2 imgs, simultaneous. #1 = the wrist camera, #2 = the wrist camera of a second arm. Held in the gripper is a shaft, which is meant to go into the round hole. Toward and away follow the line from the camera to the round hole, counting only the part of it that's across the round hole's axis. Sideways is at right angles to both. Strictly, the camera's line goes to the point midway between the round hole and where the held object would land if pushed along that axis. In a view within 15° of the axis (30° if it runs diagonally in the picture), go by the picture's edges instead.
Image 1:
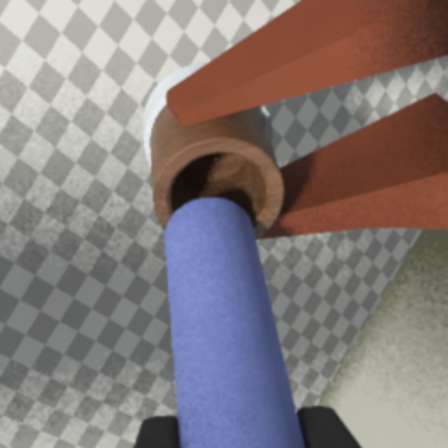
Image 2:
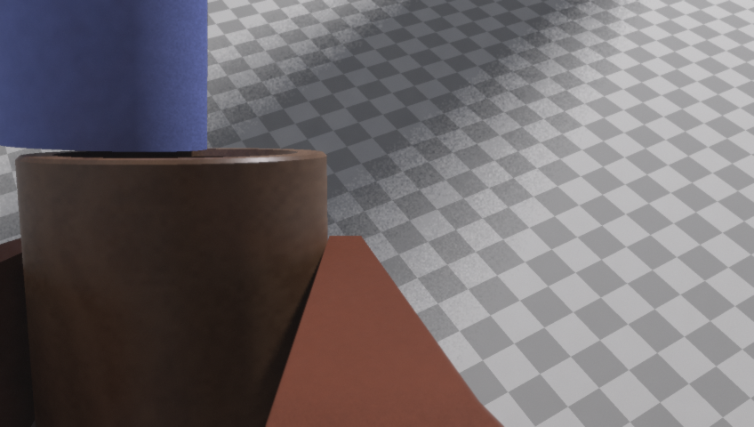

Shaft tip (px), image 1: (209, 236)
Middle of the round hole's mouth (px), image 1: (218, 198)
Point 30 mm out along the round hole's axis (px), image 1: (231, 267)
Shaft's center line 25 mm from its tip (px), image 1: (217, 291)
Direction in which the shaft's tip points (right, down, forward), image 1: [-0.05, -0.61, 0.79]
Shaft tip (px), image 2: (108, 146)
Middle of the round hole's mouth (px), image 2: (181, 152)
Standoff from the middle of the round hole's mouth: 0.6 mm
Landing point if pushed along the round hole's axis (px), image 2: (109, 151)
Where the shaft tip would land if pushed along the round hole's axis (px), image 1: (208, 235)
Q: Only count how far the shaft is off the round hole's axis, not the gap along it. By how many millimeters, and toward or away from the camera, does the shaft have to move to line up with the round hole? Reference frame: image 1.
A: 10.5 mm toward the camera.
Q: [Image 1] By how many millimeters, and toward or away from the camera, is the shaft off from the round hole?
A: 10.5 mm away from the camera.
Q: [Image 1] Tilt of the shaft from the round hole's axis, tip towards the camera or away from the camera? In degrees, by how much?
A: Away, 2°
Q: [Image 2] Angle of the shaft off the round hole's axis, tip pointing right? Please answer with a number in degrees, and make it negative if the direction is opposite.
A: -2
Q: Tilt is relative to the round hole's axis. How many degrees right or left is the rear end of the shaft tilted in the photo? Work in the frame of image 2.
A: 2° right.
